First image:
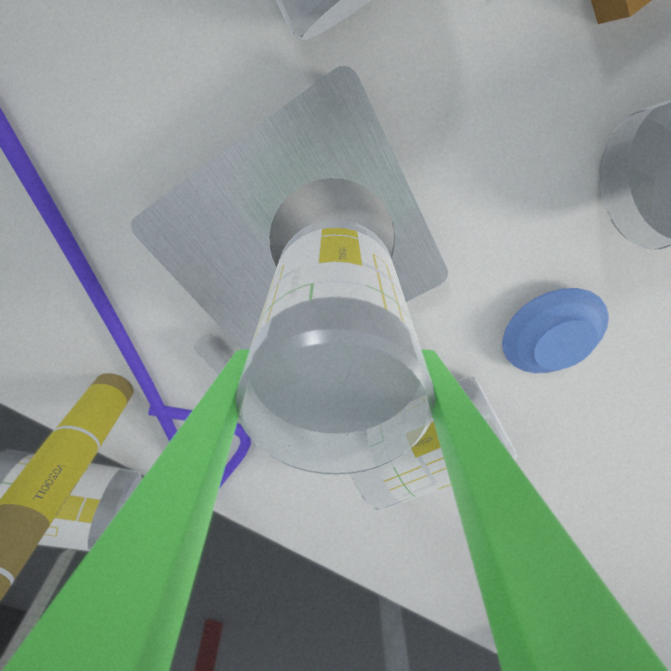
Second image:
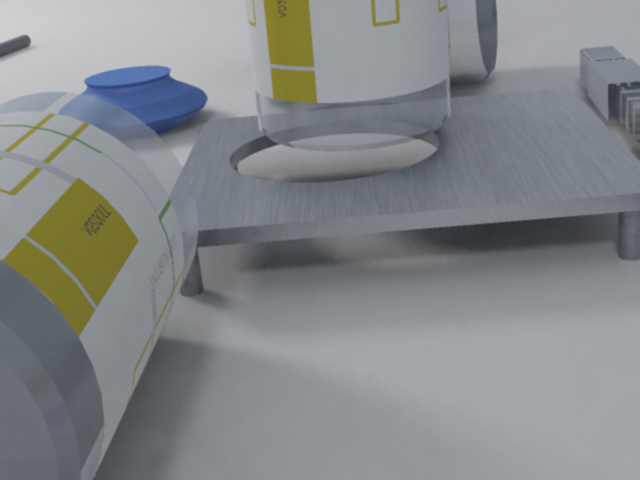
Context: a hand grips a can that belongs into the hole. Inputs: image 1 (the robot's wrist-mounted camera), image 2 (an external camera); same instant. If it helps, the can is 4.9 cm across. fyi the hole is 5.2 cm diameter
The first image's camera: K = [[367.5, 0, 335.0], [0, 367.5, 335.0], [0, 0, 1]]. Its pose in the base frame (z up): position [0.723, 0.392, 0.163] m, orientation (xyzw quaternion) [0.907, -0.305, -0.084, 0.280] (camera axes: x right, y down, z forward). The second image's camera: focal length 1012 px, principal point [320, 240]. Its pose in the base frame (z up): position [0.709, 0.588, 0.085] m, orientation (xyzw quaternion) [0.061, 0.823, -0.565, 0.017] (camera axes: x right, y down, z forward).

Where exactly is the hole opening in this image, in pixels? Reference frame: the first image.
[332, 245]
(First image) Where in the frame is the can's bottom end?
[335, 275]
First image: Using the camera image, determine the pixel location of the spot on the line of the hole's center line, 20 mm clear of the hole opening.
[333, 264]
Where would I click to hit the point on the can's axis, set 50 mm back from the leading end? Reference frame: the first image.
[335, 342]
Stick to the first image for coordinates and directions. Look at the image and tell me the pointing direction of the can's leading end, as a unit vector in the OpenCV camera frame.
[0.00, -0.56, 0.83]
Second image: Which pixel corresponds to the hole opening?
[334, 148]
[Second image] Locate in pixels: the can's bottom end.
[354, 124]
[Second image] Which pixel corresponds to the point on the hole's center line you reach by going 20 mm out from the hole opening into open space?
[326, 68]
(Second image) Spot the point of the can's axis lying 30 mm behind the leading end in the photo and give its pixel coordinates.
[346, 6]
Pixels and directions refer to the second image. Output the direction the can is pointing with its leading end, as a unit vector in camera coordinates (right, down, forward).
[0.08, 0.93, 0.37]
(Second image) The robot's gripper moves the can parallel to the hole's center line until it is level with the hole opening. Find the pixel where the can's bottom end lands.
[355, 134]
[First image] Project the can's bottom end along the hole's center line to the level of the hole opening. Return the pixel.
[335, 273]
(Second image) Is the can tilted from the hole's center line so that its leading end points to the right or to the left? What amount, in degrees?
Left, 1°
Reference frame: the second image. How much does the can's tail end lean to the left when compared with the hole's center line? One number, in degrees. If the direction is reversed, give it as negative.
-1
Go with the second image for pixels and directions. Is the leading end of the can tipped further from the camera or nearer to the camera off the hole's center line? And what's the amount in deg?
Further, 1°
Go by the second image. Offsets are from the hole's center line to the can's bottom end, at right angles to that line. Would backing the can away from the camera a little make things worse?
Yes
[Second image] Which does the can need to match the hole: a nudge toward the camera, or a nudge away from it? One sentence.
It needs a nudge toward the camera.
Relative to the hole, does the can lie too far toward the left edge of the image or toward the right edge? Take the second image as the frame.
It lies too far toward the right edge.
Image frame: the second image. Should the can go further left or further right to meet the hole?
left
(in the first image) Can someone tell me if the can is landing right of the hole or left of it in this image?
It's landing right of it.
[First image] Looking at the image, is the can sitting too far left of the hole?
No
